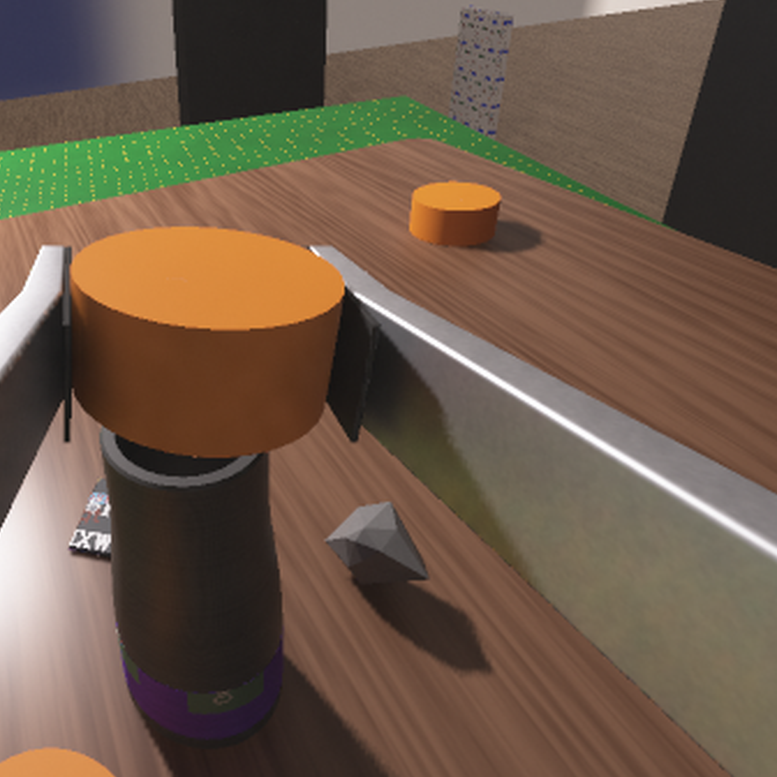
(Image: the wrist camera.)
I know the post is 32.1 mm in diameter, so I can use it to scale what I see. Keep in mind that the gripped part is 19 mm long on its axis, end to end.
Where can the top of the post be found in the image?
[182, 427]
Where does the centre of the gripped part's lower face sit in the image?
[194, 381]
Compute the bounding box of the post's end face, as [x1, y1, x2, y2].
[102, 380, 264, 486]
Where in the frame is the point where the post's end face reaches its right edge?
[264, 424]
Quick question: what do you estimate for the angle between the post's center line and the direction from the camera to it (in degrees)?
50°
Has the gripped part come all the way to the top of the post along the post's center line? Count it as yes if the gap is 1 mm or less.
no
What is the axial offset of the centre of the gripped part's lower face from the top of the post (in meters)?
0.0225 m
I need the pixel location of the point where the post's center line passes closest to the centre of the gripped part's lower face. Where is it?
[173, 328]
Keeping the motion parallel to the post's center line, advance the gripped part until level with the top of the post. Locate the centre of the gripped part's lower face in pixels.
[201, 488]
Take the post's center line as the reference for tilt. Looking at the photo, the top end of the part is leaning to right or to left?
right
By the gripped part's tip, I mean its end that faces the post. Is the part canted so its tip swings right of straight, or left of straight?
Left
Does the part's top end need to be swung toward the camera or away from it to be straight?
The top end needs to be swung toward the camera.
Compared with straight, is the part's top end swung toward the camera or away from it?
The top end is swung away from the camera.
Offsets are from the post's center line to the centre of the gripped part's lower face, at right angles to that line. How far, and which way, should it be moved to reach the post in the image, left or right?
2.7 mm left
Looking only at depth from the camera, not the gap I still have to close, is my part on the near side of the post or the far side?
It's on the near side.
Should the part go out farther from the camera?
Yes
